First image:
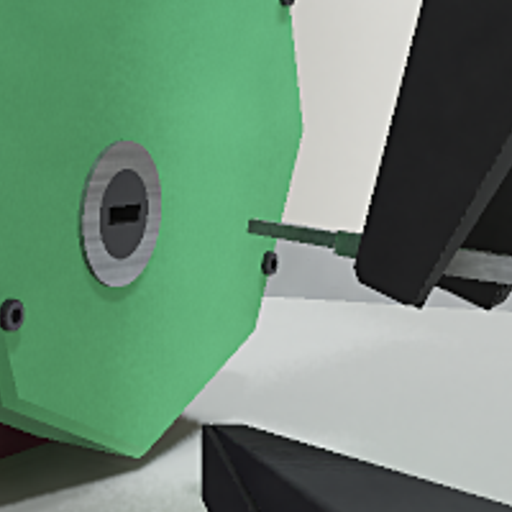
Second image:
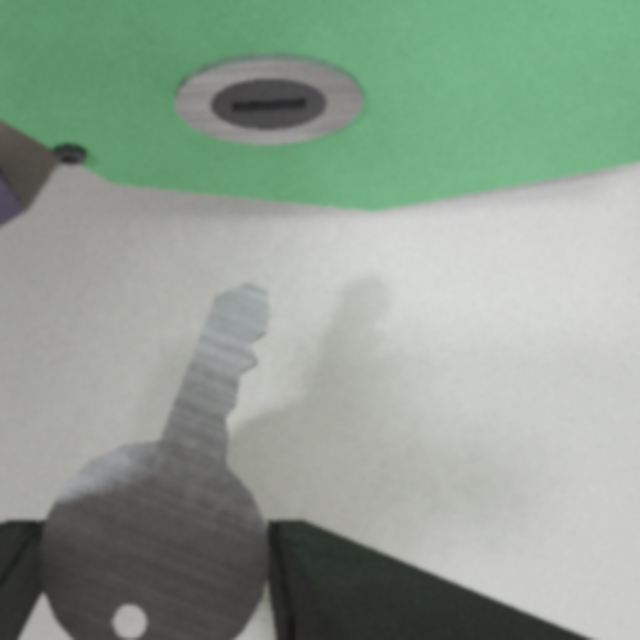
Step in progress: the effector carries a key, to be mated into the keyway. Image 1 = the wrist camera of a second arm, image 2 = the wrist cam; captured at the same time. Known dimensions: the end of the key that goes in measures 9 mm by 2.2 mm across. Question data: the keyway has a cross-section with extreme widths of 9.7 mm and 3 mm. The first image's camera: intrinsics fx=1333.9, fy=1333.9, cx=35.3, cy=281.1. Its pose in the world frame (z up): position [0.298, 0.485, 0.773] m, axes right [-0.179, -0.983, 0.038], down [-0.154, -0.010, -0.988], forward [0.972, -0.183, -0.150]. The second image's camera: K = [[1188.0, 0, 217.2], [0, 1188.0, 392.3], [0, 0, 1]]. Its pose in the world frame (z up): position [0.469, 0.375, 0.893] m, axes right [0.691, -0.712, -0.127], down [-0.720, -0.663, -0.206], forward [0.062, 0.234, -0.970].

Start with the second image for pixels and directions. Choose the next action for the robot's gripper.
Swing the key's tail end 20° right and 2° toward the camera, pivoting on its tip. Twist it 7° counterclockwise, as seen from its tail end. Shift the key 1.4 mm right. Then push it straight in.
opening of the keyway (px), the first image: (124,214)
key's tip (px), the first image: (256,226)
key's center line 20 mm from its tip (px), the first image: (354,243)
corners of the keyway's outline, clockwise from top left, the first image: (108,207), (140,203), (139,221), (107,225)
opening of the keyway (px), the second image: (268,105)
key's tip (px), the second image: (257,288)
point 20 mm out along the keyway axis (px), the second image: (269,253)
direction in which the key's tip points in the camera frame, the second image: [0.35, -0.92, 0.14]
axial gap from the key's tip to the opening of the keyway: 24.5 mm
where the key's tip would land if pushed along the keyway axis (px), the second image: (257,104)
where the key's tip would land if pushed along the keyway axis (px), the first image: (119,212)

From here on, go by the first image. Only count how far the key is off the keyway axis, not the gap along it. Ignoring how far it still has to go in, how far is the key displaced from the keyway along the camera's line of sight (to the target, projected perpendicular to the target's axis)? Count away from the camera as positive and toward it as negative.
-1.4 mm

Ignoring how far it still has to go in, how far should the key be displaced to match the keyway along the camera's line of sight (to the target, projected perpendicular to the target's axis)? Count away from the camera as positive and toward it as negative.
+1.4 mm
